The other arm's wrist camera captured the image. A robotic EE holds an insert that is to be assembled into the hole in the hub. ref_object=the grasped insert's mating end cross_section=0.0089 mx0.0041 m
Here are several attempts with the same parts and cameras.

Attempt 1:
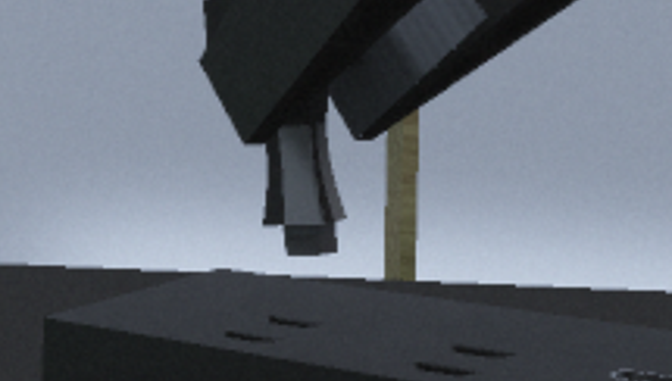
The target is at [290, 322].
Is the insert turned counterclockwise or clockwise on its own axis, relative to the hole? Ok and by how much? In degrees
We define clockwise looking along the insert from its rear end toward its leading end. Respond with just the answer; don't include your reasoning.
0°
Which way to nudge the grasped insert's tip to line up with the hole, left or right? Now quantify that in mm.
2 mm left
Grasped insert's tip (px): [308, 254]

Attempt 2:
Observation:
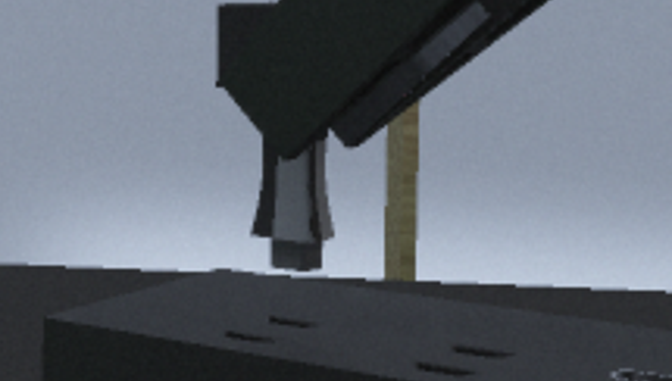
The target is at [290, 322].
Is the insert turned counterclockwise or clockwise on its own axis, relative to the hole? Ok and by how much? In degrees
0°
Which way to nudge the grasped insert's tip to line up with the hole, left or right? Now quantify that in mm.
0 mm
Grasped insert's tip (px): [292, 267]

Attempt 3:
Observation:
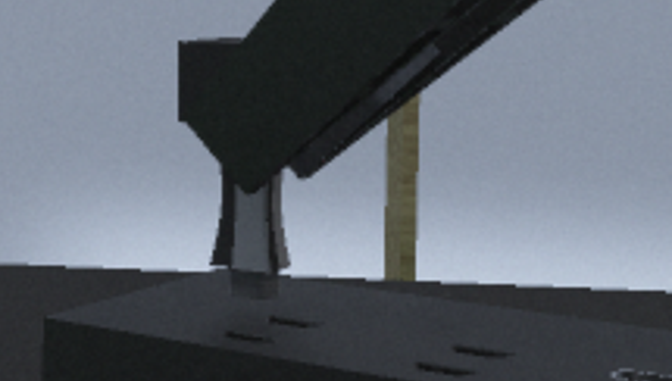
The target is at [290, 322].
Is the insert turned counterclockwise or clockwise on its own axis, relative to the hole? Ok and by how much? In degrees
4° counterclockwise
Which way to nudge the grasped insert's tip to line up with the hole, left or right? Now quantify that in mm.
7 mm right
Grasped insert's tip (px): [249, 296]

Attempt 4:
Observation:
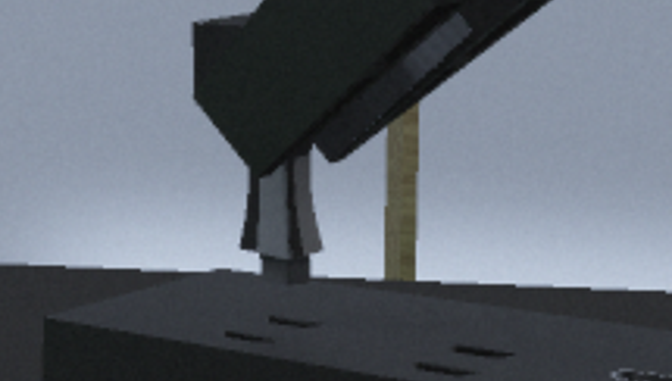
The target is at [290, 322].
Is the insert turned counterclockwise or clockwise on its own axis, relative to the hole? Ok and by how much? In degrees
14° clockwise
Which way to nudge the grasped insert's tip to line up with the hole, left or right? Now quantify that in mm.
2 mm right
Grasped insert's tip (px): [282, 280]

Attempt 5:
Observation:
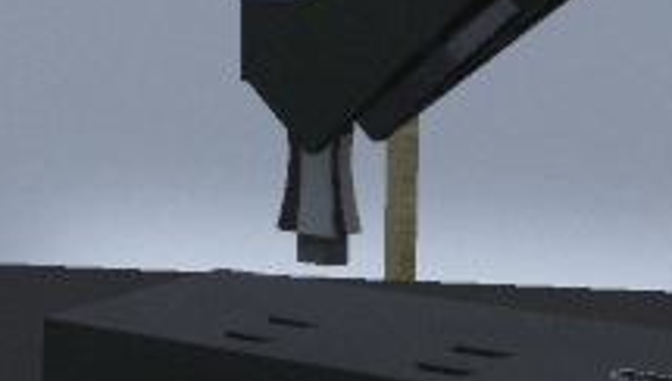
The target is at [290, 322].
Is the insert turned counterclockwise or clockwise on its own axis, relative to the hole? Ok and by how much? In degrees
5° clockwise
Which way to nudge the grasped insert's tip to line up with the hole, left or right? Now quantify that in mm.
4 mm left
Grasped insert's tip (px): [318, 262]

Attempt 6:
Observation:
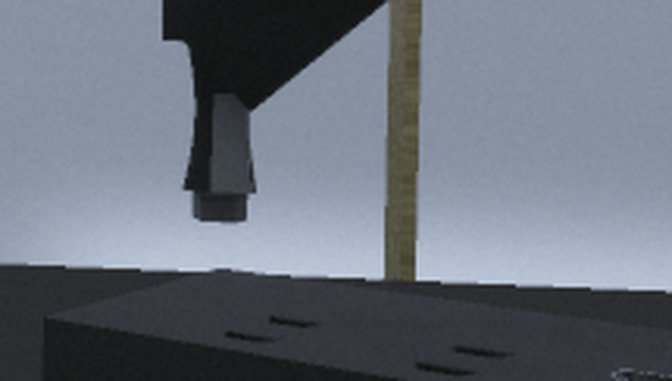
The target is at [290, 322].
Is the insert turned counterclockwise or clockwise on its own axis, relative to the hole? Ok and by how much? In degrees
26° counterclockwise
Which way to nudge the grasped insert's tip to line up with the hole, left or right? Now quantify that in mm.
12 mm right
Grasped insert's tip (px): [218, 220]

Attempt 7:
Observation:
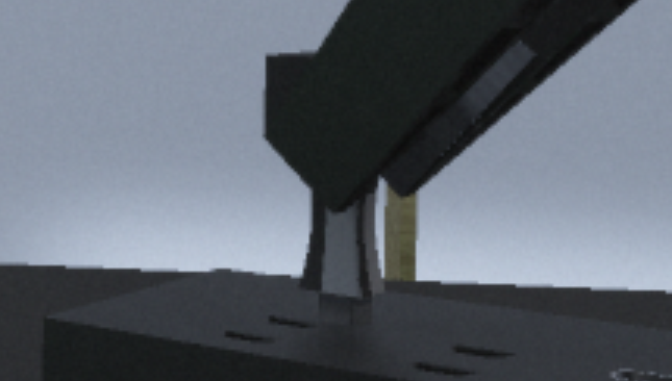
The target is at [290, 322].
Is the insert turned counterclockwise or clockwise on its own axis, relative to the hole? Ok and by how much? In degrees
3° clockwise
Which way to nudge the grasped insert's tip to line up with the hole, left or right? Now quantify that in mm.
8 mm left
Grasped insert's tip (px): [341, 321]

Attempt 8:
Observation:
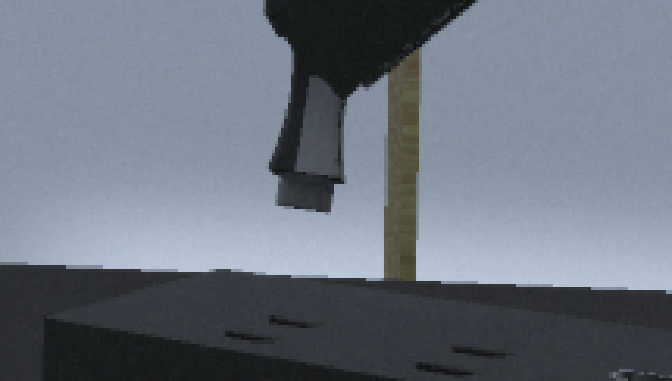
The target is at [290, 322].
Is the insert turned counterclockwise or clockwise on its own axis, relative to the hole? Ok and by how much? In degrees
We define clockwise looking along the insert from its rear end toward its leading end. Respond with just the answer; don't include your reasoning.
18° counterclockwise
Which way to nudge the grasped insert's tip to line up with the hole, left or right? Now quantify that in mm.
1 mm left
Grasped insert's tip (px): [301, 208]
